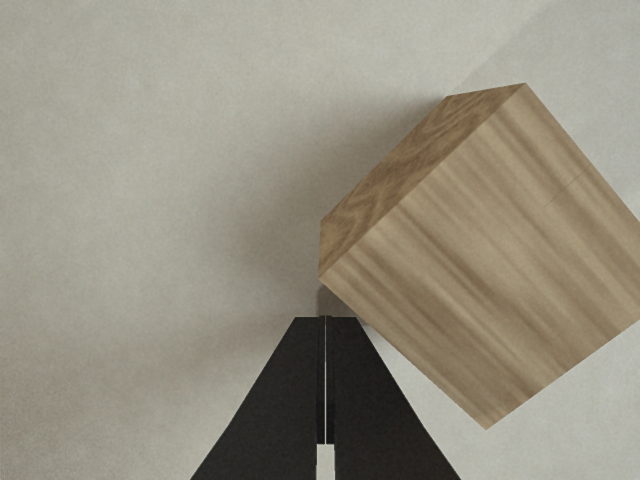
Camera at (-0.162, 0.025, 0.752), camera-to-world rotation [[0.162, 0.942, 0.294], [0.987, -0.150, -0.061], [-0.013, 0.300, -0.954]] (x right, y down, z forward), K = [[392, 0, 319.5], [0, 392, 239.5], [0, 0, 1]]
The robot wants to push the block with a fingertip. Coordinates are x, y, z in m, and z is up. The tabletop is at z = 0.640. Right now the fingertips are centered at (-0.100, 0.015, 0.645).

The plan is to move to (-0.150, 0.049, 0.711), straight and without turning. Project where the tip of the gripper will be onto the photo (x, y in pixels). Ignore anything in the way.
(562, 202)

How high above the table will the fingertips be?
0.071 m

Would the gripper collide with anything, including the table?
Yes
